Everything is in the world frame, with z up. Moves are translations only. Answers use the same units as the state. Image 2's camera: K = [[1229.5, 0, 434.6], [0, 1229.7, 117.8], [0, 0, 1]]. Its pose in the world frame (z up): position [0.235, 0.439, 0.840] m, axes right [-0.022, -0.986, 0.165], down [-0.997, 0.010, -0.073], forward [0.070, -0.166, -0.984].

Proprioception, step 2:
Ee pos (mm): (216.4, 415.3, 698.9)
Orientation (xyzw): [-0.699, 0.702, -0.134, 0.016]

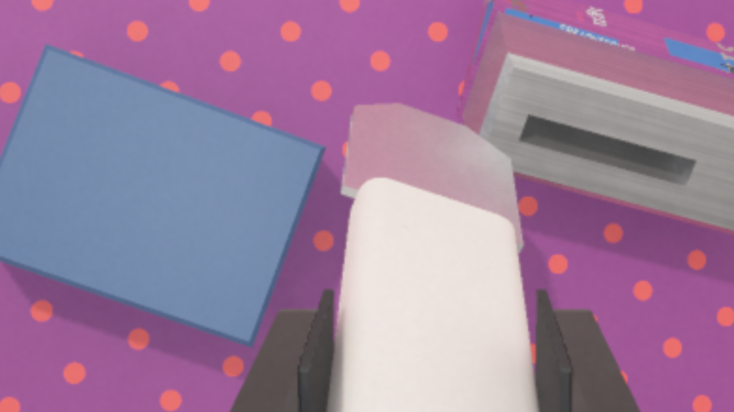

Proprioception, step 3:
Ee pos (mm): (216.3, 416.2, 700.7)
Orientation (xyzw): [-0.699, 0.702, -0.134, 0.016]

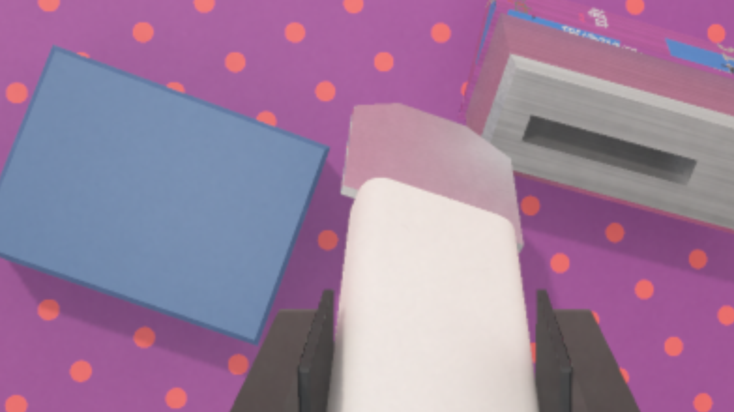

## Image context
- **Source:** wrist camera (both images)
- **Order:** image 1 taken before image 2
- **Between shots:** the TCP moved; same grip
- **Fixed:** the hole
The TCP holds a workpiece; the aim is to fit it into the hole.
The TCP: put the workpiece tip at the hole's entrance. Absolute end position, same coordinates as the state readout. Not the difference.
(210.2, 384.8, 699.0)
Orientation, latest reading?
[-0.699, 0.702, -0.134, 0.016]
